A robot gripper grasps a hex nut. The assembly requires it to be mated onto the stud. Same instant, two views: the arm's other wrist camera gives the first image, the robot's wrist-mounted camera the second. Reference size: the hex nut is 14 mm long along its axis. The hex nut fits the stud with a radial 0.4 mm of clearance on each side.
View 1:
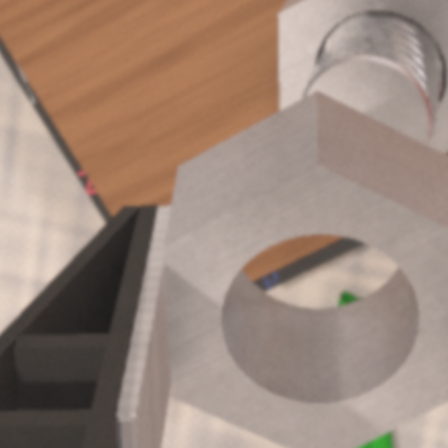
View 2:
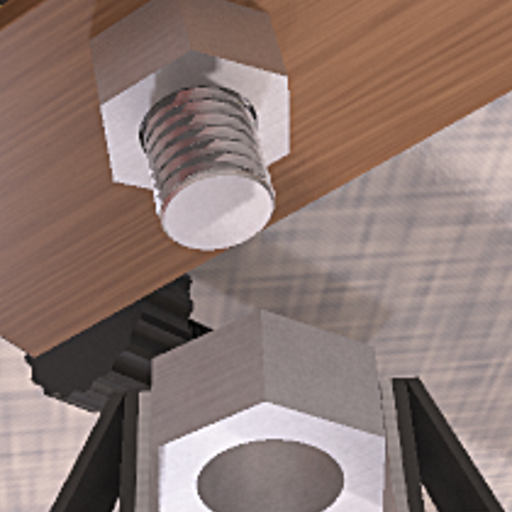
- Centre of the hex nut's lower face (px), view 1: [319, 232]
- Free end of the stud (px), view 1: [365, 120]
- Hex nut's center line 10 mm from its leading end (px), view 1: [320, 295]
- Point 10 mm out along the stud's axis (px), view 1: [353, 155]
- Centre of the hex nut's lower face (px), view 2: [266, 391]
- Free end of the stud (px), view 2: [218, 213]
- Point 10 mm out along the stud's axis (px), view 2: [231, 271]
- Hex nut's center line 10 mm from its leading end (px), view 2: [269, 458]
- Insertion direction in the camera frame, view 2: [-0.21, -0.78, 0.58]
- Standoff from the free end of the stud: 28.8 mm
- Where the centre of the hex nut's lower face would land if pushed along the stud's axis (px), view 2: [223, 213]
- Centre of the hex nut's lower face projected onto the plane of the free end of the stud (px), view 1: [358, 118]
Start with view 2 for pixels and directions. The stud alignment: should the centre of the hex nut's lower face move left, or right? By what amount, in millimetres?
0.7 mm left
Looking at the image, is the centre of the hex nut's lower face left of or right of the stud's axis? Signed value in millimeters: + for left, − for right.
-0.7
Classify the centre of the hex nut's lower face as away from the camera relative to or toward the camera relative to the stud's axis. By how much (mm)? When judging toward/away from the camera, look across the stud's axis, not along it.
0.3 mm away
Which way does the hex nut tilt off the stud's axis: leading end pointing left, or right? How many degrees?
8° right
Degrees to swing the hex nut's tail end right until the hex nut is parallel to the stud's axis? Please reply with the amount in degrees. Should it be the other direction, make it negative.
+8
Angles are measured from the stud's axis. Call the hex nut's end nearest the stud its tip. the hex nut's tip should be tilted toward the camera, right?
yes
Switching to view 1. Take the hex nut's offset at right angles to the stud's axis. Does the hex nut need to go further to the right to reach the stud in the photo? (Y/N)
Y
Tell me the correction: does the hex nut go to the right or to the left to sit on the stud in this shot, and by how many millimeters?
To the right, 0.8 millimeters
